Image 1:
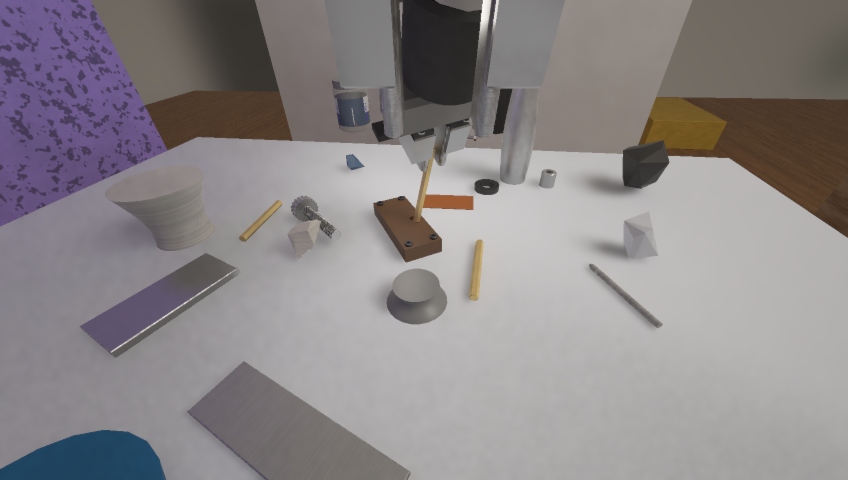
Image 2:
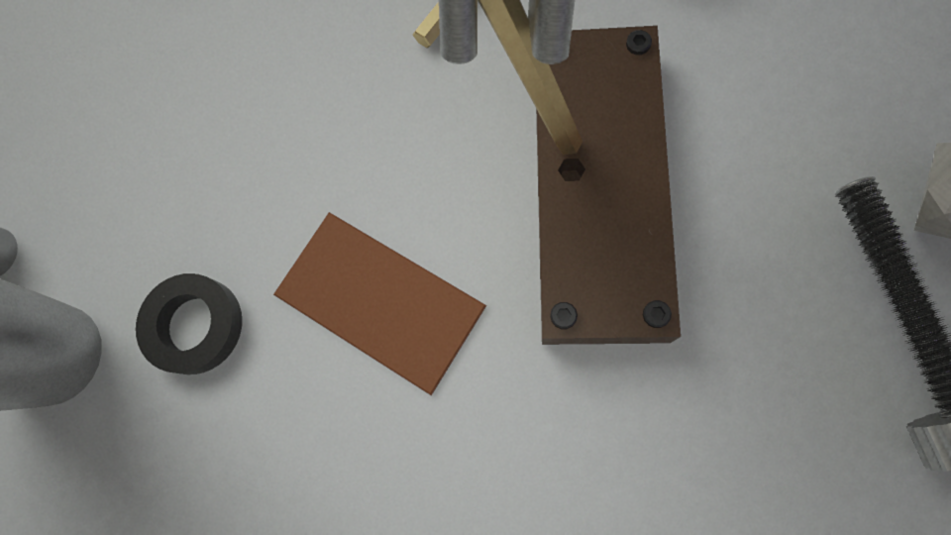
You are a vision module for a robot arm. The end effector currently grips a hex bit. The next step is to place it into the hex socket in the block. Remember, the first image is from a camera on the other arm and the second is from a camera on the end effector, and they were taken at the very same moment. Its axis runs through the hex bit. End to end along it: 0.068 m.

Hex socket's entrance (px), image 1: (413, 218)
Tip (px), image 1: (416, 220)
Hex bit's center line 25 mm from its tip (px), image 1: (421, 195)
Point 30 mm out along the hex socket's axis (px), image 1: (411, 188)
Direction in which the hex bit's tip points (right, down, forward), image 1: [-0.20, 0.84, 0.50]
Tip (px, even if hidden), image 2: (569, 144)
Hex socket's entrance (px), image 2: (571, 169)
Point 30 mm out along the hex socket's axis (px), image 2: (578, 117)
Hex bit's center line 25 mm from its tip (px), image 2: (547, 99)
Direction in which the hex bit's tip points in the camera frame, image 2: [0.33, 0.23, 0.91]
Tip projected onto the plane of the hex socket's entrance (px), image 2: (569, 145)
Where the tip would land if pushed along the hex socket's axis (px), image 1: (416, 221)
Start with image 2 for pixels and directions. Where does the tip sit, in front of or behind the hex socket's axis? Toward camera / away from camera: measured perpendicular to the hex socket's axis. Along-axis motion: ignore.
Behind
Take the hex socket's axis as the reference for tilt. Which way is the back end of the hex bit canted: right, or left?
It's canted left.
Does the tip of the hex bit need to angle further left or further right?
Further left
